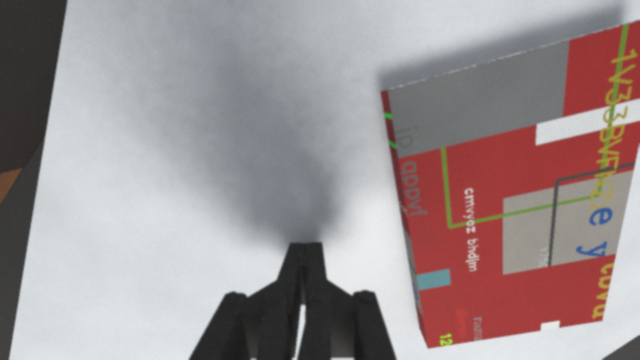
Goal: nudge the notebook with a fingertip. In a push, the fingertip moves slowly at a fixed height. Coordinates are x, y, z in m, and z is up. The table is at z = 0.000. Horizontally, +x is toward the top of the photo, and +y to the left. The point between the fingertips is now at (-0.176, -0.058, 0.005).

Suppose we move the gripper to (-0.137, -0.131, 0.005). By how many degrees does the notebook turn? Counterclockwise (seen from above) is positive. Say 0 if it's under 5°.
-20

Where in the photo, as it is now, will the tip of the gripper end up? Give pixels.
(476, 189)

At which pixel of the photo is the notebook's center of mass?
(504, 220)
